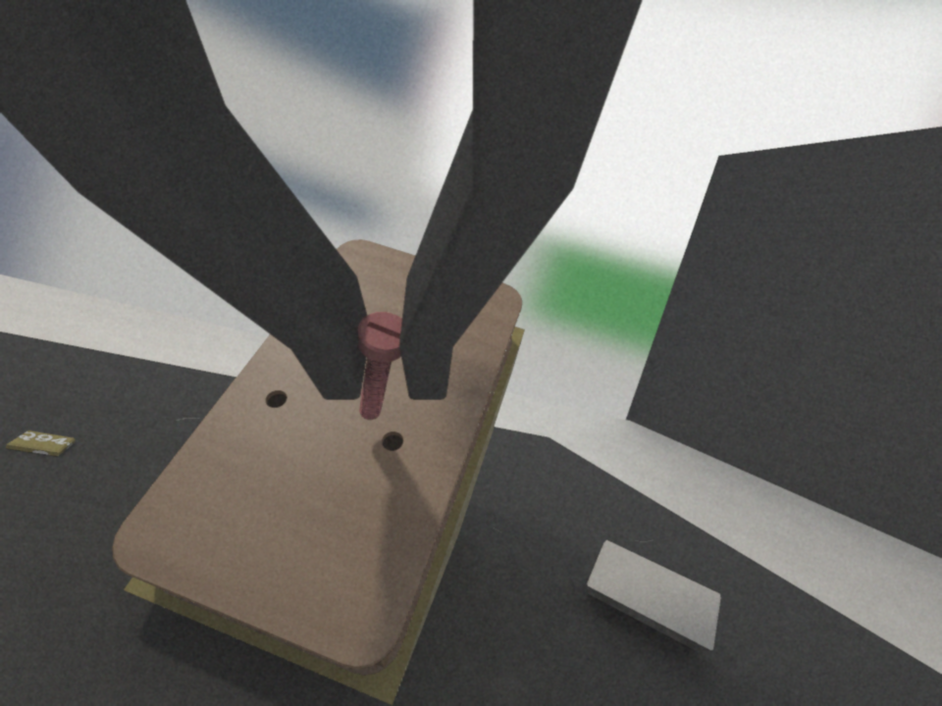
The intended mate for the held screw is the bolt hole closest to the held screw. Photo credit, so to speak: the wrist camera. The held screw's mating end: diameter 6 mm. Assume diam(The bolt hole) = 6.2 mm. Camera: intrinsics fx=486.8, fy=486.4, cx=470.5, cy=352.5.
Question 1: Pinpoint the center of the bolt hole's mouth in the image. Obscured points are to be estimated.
(392, 441)
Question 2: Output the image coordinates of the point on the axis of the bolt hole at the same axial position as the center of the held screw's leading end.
(391, 427)
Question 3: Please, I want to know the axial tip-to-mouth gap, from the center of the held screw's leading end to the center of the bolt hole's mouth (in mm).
8.5 mm
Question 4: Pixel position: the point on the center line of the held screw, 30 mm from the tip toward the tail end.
(381, 348)
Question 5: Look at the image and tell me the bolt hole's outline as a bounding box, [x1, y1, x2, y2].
[381, 431, 403, 451]
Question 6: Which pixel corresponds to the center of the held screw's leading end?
(370, 411)
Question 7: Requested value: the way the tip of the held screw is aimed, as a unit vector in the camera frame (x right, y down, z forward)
[-0.25, 0.57, 0.78]
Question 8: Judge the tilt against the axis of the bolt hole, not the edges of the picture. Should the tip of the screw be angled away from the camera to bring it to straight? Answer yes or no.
no
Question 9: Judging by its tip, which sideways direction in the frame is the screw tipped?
Left
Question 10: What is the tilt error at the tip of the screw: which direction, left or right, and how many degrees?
Left, 8°
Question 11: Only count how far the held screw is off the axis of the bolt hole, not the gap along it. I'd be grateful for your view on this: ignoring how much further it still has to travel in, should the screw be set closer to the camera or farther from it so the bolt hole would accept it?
closer
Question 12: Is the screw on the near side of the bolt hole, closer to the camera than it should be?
No
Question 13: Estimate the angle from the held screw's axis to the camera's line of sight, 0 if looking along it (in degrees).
29°
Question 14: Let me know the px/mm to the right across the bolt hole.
3.5
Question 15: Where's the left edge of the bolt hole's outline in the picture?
(381, 442)
